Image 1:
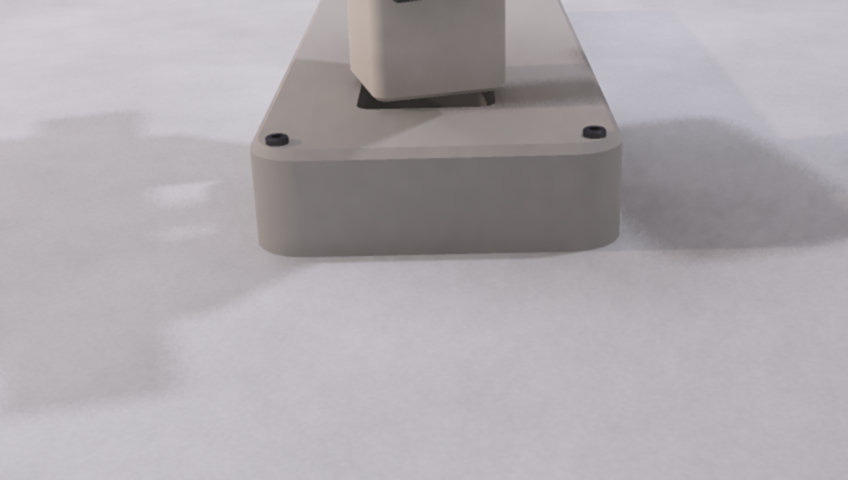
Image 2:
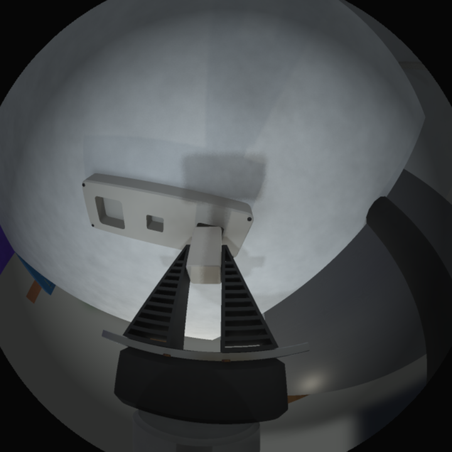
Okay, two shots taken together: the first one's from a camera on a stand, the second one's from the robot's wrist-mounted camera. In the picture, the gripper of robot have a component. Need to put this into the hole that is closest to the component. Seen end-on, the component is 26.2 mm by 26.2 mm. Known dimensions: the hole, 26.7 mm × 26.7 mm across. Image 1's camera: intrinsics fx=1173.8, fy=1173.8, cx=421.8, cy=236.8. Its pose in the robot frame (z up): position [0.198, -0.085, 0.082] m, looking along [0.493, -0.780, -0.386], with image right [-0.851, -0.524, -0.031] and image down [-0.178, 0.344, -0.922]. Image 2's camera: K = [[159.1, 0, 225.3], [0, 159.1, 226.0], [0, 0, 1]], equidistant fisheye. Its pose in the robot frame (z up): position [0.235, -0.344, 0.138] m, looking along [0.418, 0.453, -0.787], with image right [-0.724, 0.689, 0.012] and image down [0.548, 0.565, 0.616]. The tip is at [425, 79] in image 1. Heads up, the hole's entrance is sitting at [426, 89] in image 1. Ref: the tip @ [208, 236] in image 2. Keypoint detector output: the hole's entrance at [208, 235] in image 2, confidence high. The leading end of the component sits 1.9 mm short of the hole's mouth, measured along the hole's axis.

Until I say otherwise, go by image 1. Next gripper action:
Roll the component 16° clockwise, as seen from its back end. Then guide it straight in.

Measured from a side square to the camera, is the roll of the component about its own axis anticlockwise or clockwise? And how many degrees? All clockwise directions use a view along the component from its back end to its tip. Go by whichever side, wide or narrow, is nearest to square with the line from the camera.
anticlockwise, 15°
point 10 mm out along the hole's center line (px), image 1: [425, 39]
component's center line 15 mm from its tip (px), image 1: [423, 4]
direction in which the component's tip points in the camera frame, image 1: [0.03, 0.92, 0.39]
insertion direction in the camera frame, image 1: [0.03, 0.92, 0.39]
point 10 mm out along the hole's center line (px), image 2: [207, 242]
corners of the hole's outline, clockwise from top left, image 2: [197, 222], [224, 228], [218, 246], [193, 241]
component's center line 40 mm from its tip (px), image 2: [205, 269]
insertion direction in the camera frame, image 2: [-0.01, -0.62, 0.79]
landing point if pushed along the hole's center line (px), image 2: [208, 235]
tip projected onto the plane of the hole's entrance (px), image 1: [426, 89]

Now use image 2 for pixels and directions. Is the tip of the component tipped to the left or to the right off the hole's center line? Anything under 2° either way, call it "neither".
neither

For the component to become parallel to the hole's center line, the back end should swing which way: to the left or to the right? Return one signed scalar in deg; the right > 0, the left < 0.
0

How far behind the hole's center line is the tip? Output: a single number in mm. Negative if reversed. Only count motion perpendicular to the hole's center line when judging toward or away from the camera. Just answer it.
0.1
